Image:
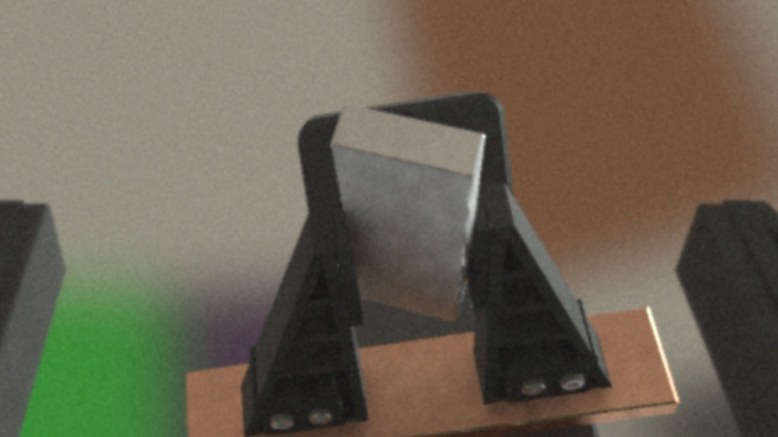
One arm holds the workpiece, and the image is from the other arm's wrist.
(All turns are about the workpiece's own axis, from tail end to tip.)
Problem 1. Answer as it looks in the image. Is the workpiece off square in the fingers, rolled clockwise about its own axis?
Yes

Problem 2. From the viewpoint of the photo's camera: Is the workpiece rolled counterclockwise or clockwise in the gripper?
Clockwise
